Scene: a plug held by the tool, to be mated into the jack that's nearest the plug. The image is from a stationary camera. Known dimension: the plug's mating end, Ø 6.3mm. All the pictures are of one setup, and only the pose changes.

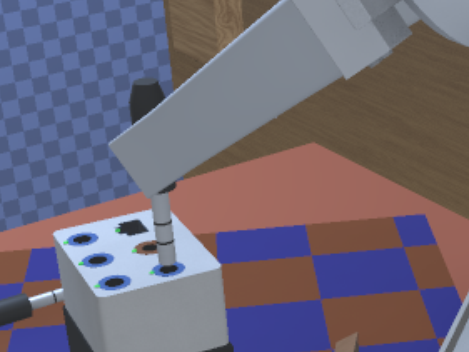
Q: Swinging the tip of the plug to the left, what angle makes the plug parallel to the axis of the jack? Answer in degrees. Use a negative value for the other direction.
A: 0
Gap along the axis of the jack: 0.22 cm

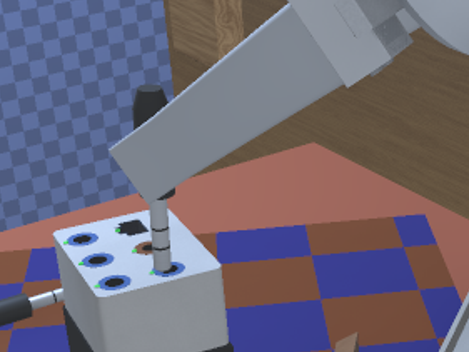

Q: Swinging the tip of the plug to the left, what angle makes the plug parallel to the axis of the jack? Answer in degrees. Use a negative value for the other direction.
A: -3
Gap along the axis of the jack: 0.03 cm

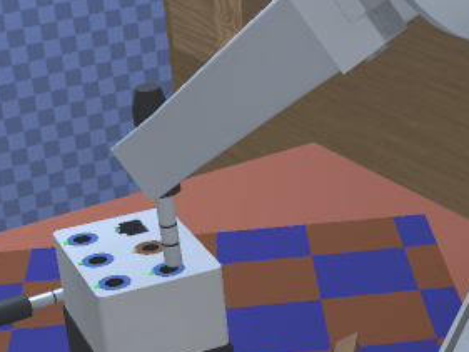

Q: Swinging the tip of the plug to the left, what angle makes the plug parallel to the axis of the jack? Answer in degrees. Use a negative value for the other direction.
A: 1
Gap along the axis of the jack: 0.03 cm

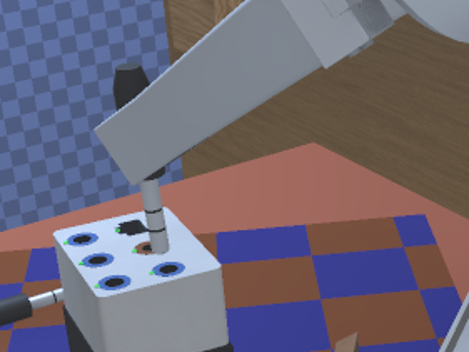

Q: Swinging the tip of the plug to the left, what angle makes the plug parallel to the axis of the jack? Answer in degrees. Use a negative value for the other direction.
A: 3
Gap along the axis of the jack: 0.86 cm

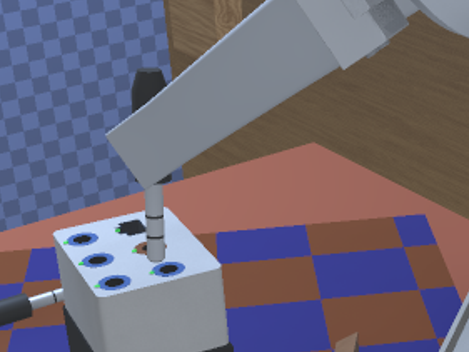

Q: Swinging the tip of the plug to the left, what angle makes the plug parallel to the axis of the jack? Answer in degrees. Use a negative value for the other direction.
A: -5
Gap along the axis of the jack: 0.52 cm

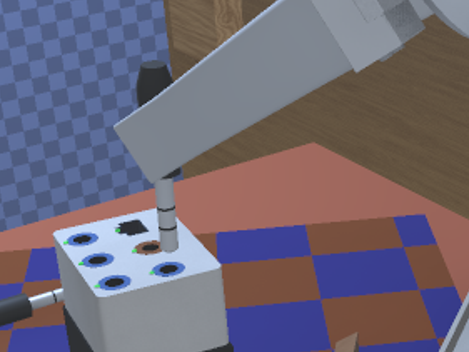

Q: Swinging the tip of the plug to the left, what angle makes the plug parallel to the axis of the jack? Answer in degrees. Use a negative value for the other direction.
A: -2
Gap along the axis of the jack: 0.96 cm

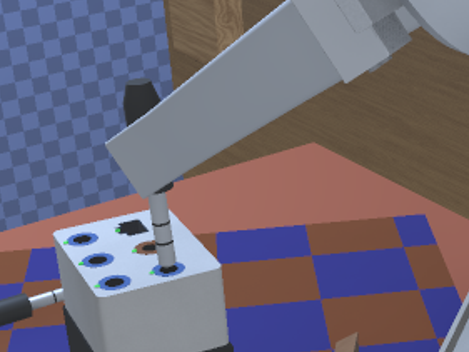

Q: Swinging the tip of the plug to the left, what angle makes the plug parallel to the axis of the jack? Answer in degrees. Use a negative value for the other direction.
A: 2
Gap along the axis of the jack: 0.17 cm

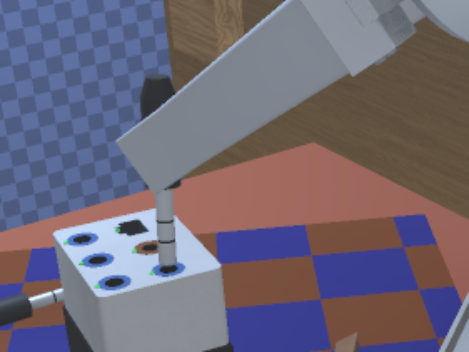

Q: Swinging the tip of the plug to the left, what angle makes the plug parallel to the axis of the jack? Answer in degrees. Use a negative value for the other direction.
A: -3
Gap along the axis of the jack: 0.13 cm
